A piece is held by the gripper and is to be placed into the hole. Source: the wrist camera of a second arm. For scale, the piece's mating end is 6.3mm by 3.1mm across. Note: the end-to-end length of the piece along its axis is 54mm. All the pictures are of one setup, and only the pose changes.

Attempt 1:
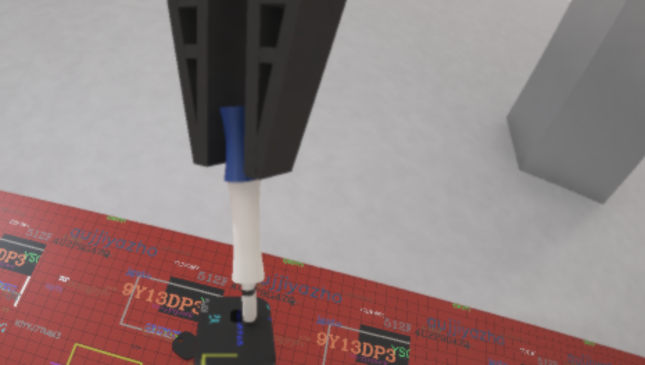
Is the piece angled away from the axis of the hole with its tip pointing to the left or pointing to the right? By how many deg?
Right, 3.0 degrees
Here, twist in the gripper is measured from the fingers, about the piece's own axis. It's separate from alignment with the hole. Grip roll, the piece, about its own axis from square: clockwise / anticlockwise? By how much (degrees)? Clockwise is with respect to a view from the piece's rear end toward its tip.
Anticlockwise, 27.9 degrees
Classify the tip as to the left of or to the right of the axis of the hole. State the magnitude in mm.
Right, 3 mm
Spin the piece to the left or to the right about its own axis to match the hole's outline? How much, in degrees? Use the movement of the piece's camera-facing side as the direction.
Right, 10.6 degrees
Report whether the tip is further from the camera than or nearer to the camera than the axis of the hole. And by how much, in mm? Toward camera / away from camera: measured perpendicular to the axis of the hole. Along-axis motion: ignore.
Nearer, 2 mm

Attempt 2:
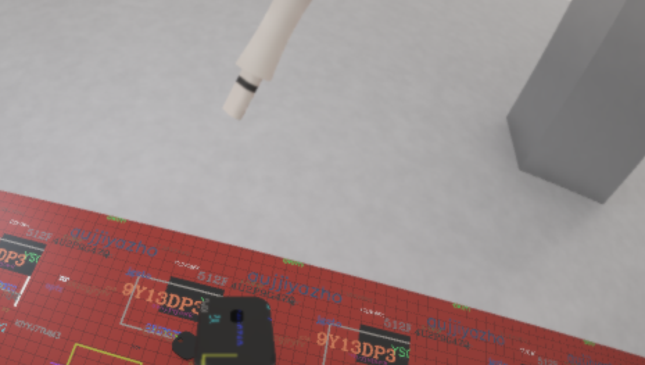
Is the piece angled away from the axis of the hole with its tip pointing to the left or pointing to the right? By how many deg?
Left, 26.0 degrees
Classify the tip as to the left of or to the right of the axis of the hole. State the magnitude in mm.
Left, 1 mm
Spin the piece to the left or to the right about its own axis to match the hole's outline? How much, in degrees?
Left, 32.0 degrees
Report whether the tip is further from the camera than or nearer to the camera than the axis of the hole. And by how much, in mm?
Further, 1 mm

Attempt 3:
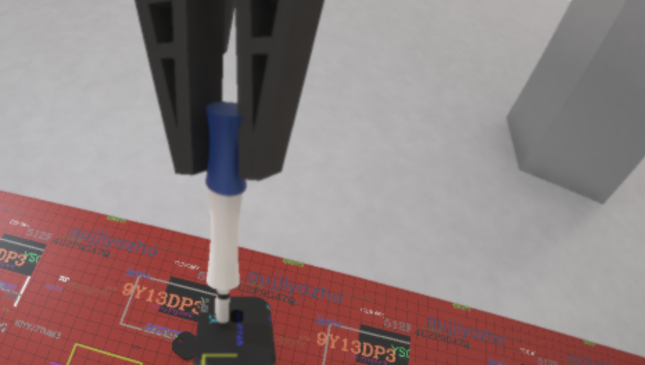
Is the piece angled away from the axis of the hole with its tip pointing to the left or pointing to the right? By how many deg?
Left, 2.0 degrees
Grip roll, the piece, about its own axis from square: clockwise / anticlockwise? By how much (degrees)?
Anticlockwise, 31.9 degrees
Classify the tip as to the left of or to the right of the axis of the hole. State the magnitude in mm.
Left, 4 mm
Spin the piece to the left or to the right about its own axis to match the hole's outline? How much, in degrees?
Left, 6.5 degrees
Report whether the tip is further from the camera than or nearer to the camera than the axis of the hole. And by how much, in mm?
Nearer, 2 mm

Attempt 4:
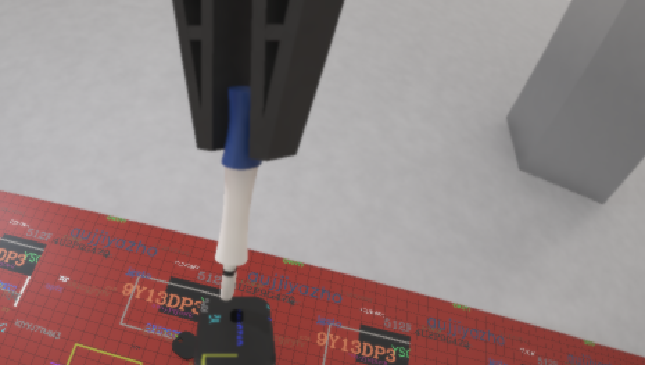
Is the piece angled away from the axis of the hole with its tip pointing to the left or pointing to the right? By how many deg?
Left, 5.9 degrees
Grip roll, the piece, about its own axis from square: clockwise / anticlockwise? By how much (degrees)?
Anticlockwise, 23.5 degrees
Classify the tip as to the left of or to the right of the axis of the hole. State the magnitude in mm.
Left, 3 mm
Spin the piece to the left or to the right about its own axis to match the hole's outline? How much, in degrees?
Right, 12.9 degrees
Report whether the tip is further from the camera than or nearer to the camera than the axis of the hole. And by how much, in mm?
Further, 3 mm

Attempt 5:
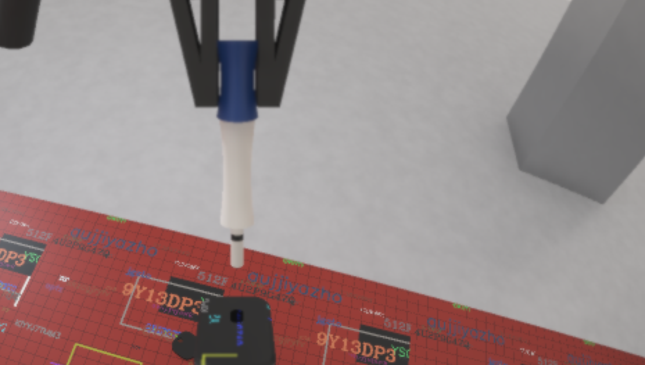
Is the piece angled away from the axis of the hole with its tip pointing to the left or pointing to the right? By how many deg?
0.0 degrees
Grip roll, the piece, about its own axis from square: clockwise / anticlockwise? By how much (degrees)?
0.0 degrees
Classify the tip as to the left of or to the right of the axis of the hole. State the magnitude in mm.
0 mm
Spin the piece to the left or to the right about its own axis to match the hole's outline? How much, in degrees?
0.0 degrees
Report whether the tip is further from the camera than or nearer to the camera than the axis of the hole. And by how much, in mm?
0 mm

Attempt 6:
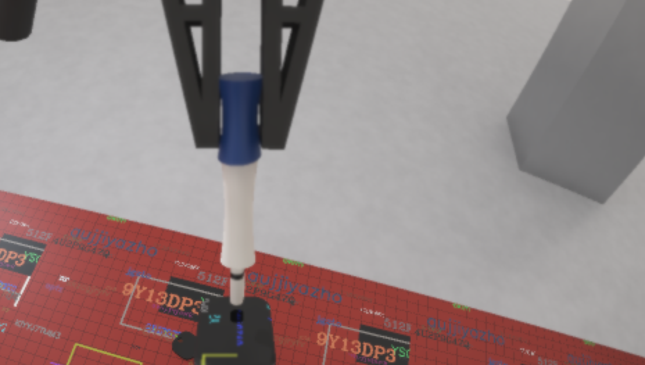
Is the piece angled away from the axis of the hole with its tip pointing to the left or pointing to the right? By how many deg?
Left, 0.7 degrees
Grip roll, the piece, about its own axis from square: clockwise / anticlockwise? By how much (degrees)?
Clockwise, 7.8 degrees
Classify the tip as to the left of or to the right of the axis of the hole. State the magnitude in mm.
0 mm
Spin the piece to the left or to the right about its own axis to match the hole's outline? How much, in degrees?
Right, 7.8 degrees
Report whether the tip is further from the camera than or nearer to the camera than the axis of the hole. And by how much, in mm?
Nearer, 5 mm

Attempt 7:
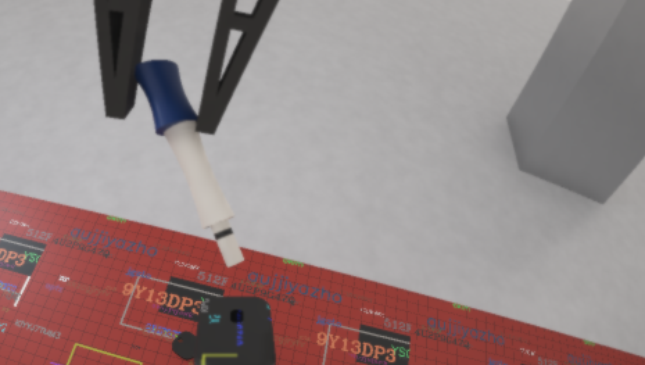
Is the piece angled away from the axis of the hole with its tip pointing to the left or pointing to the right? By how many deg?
Right, 22.4 degrees
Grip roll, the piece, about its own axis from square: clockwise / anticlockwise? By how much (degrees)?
Clockwise, 34.2 degrees
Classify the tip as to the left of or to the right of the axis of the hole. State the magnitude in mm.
0 mm
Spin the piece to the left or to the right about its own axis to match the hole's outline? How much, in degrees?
Right, 22.5 degrees
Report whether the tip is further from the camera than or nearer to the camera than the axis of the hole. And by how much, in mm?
Nearer, 3 mm
